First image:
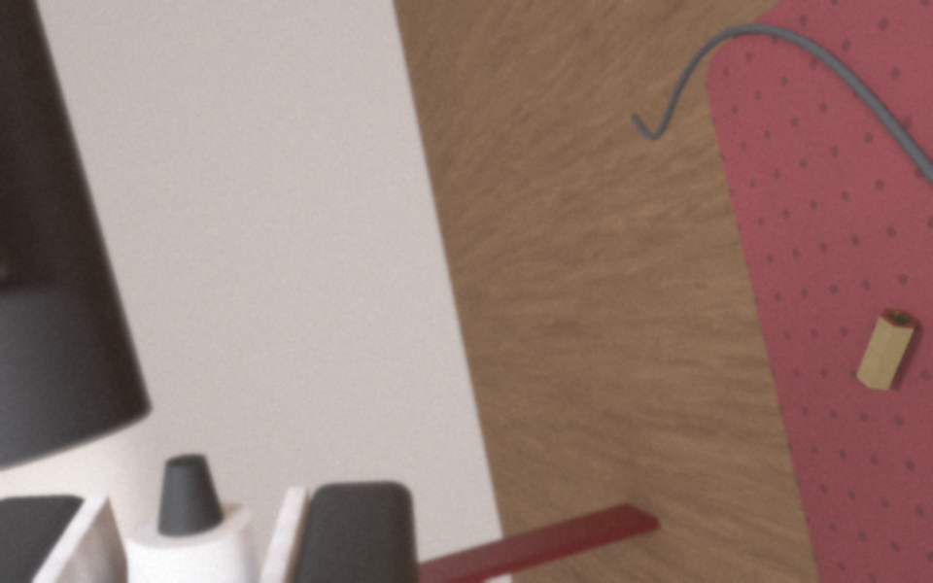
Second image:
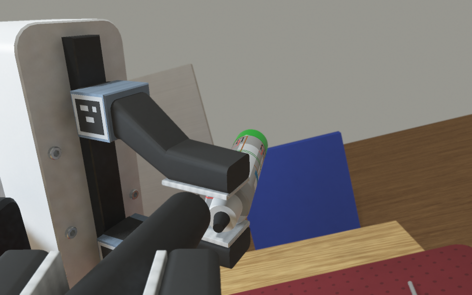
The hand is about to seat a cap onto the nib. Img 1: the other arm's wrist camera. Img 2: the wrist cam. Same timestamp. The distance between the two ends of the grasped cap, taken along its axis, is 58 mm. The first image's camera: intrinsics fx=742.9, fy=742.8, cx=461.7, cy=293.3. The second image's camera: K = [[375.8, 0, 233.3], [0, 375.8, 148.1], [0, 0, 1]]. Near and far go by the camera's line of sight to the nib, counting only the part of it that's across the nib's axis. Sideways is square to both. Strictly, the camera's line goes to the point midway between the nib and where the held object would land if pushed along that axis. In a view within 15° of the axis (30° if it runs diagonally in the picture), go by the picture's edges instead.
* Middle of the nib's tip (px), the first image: [185, 460]
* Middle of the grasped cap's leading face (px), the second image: [186, 215]
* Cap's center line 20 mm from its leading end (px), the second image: [165, 241]
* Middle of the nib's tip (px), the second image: [218, 228]
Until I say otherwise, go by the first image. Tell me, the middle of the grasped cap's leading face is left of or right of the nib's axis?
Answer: Left
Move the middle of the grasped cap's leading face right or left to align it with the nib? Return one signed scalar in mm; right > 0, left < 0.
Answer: 9.7
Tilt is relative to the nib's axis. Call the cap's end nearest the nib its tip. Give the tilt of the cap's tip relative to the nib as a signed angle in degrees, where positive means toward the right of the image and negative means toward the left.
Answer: +9°
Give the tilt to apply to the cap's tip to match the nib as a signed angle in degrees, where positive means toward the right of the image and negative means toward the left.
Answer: -9°
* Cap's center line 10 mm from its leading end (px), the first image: [9, 313]
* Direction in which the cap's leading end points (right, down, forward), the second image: [0.14, -0.16, 0.98]
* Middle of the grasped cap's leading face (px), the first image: [48, 443]
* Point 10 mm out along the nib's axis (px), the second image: [210, 247]
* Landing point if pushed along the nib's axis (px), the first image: [55, 502]
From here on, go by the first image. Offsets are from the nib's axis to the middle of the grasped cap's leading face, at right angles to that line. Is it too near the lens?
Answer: Yes
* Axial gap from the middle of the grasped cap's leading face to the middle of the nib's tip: 4.5 mm
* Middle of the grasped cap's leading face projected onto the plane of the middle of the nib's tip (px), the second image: [191, 207]
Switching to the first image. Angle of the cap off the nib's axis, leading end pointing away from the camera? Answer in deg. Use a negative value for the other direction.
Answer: -7
